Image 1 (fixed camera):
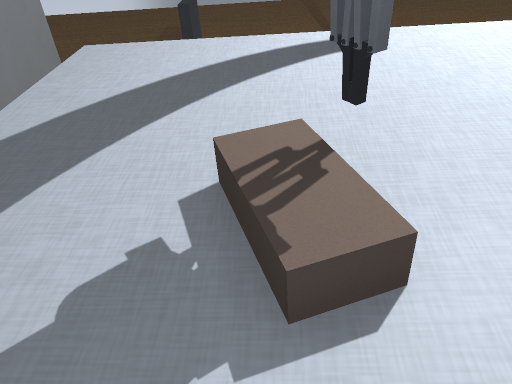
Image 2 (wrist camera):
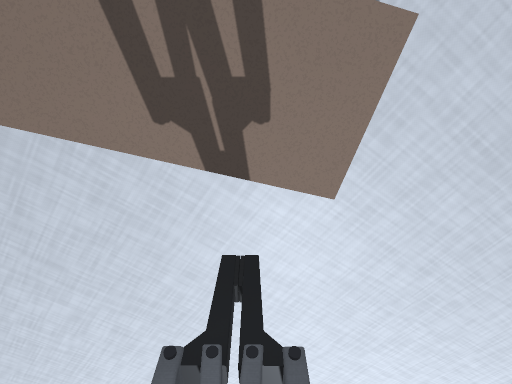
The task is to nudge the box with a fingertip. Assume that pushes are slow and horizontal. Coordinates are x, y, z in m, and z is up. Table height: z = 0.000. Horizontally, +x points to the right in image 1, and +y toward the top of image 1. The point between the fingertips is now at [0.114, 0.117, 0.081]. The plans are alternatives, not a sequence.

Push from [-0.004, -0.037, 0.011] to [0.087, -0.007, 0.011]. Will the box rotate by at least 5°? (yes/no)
yes

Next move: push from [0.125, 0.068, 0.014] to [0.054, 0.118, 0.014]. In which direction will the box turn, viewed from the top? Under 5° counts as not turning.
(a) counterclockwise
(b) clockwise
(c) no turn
a

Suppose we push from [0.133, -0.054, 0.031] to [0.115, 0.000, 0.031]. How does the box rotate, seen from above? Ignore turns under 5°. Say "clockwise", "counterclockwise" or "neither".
counterclockwise
